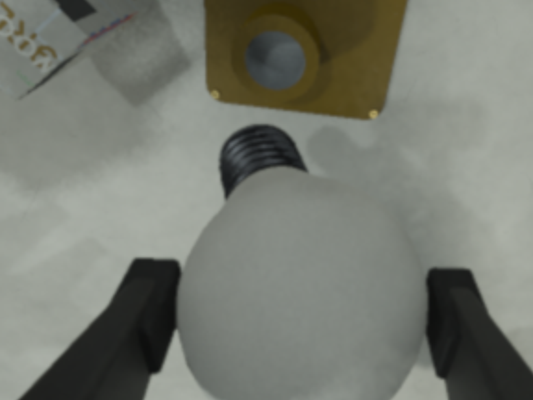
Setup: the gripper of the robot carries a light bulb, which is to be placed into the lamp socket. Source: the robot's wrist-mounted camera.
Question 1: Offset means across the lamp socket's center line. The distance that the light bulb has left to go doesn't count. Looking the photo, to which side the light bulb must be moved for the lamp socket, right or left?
Left

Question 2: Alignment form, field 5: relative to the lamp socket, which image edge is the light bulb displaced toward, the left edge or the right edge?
Right edge

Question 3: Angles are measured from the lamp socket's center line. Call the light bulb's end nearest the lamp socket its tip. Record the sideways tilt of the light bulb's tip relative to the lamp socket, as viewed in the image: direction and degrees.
Left, 17°

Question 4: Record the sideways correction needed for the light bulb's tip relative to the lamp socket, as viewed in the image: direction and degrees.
Right, 17°

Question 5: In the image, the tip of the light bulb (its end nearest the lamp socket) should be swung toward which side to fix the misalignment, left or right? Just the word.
right

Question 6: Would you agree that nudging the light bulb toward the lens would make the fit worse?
No

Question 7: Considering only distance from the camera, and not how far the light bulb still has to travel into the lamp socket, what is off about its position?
It is too far from the camera
